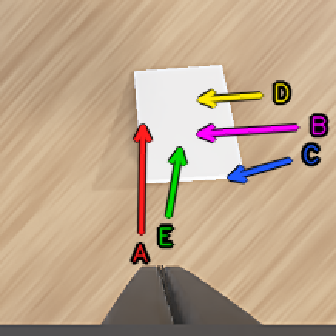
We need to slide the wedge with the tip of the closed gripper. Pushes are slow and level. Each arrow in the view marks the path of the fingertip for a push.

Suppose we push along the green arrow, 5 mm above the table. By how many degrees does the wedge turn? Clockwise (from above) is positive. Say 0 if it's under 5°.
0
